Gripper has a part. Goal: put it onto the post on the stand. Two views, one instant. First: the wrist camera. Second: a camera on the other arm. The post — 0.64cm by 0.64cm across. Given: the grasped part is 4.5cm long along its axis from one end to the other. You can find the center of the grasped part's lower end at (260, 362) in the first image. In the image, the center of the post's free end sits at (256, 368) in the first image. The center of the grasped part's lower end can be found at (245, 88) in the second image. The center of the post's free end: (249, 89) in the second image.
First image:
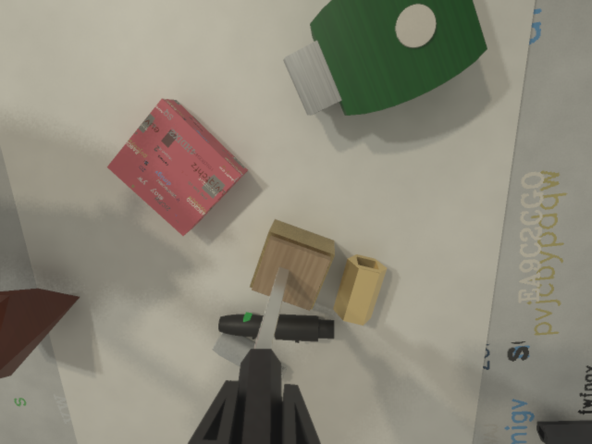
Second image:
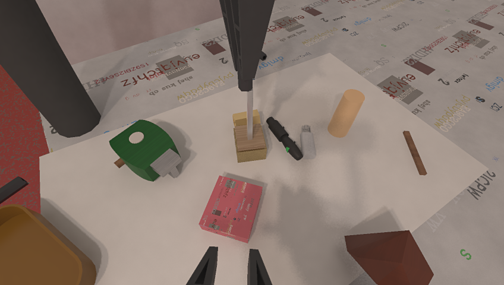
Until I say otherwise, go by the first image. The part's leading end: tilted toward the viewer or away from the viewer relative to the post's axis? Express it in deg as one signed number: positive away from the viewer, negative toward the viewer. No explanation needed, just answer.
-1
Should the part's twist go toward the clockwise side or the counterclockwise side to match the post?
counterclockwise
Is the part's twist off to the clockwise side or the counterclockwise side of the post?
clockwise
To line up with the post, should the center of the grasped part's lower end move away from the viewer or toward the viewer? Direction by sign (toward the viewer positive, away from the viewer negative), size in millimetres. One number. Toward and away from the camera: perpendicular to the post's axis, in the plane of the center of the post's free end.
-4
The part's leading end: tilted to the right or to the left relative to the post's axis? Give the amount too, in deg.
left, 9°
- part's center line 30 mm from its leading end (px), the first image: (256, 440)
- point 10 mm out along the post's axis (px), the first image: (250, 389)
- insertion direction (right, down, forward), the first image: [0.08, -0.28, 0.96]
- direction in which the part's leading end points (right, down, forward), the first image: [-0.06, -0.33, 0.94]
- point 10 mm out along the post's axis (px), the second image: (249, 81)
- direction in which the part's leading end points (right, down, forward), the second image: [0.00, 0.71, 0.71]
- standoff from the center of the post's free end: 1 mm
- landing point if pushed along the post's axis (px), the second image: (245, 89)
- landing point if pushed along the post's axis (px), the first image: (261, 360)
